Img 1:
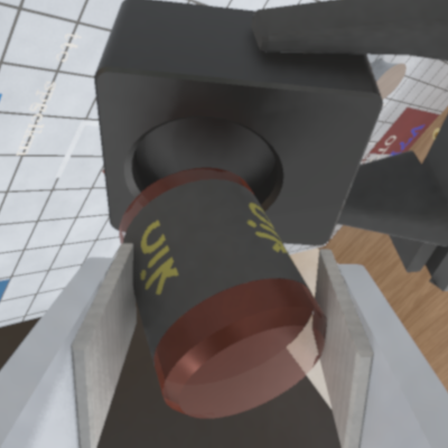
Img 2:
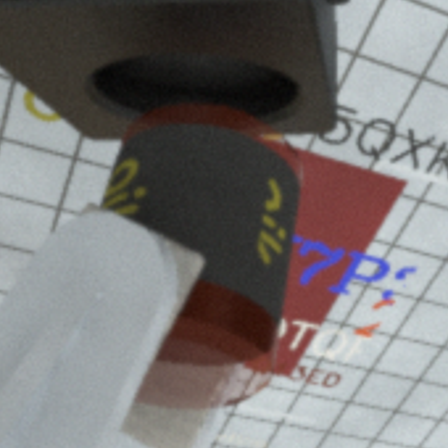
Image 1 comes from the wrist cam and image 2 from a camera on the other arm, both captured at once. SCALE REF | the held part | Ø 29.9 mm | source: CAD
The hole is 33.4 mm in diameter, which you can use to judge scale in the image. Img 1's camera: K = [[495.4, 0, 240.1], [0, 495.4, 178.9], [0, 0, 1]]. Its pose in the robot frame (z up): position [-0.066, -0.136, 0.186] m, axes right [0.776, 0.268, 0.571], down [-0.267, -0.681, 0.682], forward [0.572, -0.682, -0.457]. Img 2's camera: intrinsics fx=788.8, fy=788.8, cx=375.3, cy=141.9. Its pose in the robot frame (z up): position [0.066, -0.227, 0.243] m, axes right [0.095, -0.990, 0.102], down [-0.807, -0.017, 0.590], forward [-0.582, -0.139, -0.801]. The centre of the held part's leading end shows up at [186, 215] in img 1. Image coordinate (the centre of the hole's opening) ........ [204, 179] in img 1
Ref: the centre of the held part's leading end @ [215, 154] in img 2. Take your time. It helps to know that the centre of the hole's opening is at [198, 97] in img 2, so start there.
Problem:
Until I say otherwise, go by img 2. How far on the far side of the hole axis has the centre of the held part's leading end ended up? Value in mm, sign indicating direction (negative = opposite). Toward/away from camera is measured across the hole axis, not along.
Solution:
2.6
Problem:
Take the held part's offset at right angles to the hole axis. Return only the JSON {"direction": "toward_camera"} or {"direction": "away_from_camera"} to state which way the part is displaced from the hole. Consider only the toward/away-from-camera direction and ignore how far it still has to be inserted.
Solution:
{"direction": "away_from_camera"}
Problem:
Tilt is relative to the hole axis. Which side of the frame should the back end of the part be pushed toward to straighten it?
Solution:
Right
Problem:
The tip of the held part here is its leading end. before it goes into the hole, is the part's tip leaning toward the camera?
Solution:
no
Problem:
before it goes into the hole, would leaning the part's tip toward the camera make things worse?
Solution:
no
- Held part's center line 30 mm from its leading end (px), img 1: [236, 331]
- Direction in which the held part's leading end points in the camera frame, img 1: [-0.37, -0.63, 0.68]
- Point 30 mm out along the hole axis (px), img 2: [190, 277]
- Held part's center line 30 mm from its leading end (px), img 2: [176, 319]
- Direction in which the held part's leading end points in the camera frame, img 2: [0.06, -0.78, 0.62]
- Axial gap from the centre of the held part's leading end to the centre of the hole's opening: 9.1 mm
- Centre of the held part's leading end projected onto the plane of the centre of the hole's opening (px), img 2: [217, 103]
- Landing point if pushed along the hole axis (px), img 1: [189, 185]
